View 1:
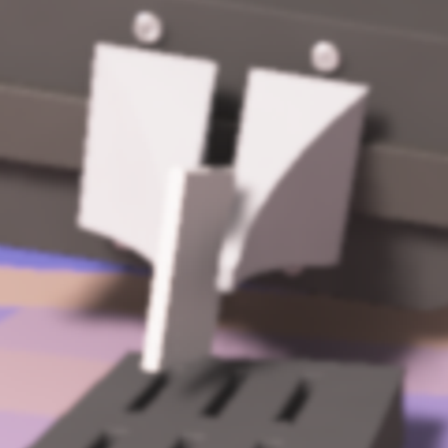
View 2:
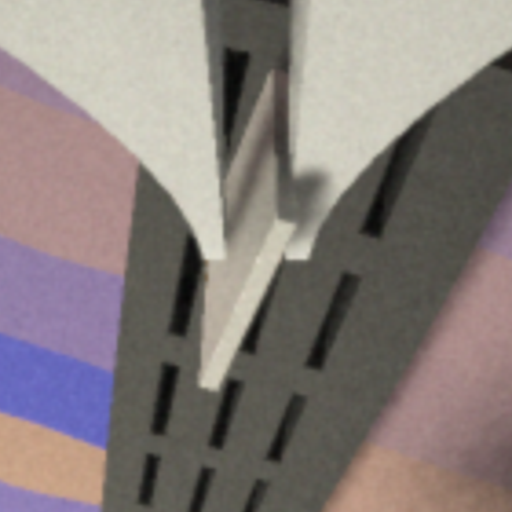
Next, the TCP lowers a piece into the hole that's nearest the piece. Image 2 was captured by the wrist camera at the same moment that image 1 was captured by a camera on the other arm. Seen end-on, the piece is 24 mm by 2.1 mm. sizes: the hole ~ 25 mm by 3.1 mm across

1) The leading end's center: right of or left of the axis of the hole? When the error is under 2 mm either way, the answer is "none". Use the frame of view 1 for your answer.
right
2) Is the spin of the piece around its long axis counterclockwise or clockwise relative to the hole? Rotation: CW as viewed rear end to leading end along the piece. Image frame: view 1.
clockwise
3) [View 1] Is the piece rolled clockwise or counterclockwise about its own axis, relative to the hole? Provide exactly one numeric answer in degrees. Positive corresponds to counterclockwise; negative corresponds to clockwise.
-8
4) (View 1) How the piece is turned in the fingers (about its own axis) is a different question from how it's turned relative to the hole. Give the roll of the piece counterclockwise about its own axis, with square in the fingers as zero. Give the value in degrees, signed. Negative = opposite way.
-20
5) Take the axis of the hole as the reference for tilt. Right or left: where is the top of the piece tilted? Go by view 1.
right
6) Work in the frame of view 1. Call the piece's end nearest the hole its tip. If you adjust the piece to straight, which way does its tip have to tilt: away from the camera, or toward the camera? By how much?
Away from the camera, 7 degrees
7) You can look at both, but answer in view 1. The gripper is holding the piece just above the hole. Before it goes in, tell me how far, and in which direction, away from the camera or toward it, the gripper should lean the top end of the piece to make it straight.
7 degrees, toward the camera
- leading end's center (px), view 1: (178, 362)
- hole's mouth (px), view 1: (154, 387)
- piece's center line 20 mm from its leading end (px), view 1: (195, 242)
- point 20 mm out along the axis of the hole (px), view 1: (151, 270)
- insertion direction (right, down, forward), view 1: [-0.01, 0.95, 0.31]
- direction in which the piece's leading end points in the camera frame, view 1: [-0.16, 0.97, 0.18]
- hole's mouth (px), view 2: (221, 127)
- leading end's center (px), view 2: (247, 148)
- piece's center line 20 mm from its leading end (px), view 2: (245, 240)
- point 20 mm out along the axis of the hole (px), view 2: (191, 229)
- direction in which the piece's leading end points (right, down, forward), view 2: [0.00, -0.71, 0.70]
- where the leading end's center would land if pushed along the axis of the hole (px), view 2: (252, 127)
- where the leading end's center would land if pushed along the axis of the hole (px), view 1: (179, 387)
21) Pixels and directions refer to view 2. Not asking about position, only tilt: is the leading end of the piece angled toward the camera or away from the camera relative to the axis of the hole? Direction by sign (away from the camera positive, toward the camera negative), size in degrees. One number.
+9
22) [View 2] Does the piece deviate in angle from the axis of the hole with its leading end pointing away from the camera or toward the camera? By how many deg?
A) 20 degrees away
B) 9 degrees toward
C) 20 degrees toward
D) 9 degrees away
D
